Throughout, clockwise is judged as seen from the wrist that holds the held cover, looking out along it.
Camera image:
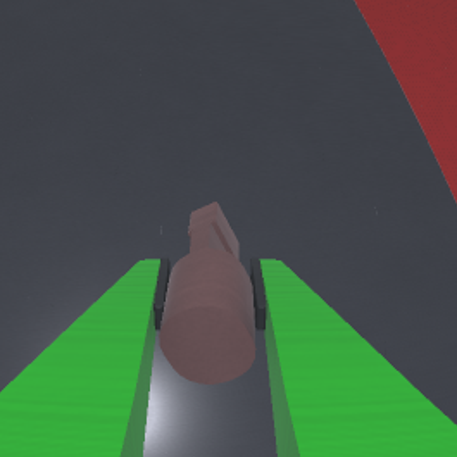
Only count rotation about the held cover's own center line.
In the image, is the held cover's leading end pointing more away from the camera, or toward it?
Away

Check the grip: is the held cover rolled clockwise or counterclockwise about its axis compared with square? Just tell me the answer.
Counterclockwise

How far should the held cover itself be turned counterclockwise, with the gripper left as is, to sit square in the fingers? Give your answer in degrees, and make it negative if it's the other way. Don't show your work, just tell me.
-26
